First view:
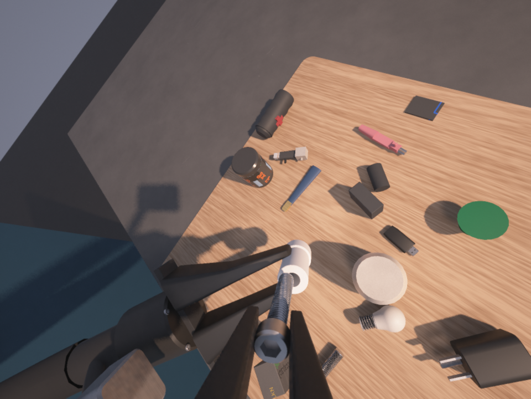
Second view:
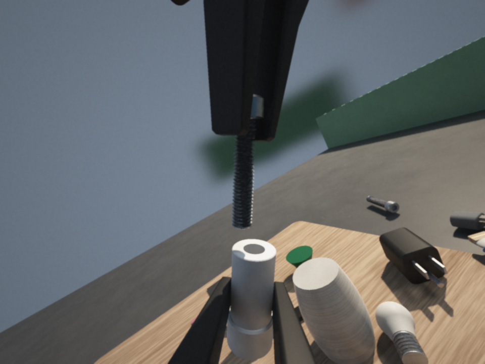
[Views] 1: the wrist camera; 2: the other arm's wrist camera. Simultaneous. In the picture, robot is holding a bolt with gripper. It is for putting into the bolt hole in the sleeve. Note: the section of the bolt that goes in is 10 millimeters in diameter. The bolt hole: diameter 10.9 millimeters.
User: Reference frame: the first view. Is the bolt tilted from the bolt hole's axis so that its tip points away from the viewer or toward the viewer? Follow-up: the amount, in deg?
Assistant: 0°

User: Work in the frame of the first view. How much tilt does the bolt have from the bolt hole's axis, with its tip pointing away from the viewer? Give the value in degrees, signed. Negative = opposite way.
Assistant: 0

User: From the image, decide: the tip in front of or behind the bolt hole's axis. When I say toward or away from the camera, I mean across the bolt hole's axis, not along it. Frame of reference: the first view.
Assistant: in front

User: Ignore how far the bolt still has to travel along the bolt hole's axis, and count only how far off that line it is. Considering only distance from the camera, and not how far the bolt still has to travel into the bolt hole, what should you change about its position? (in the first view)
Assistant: Move it farther from the camera

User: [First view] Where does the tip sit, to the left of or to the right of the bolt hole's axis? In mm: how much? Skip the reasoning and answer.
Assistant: left, 3.9 mm

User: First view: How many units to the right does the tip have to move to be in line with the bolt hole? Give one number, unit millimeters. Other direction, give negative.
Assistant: 3.9
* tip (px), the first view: (286, 279)
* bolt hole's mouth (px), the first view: (292, 279)
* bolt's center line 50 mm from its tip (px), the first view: (274, 333)
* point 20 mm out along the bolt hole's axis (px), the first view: (289, 295)
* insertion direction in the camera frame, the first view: [0.20, -0.16, 0.97]
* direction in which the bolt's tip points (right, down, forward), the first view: [0.20, -0.16, 0.97]
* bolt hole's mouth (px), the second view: (254, 248)
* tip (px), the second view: (241, 225)
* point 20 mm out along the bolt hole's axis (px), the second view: (256, 209)
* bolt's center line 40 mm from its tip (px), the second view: (244, 142)
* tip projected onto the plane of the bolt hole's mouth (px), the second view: (240, 247)
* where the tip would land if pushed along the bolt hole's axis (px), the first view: (288, 271)
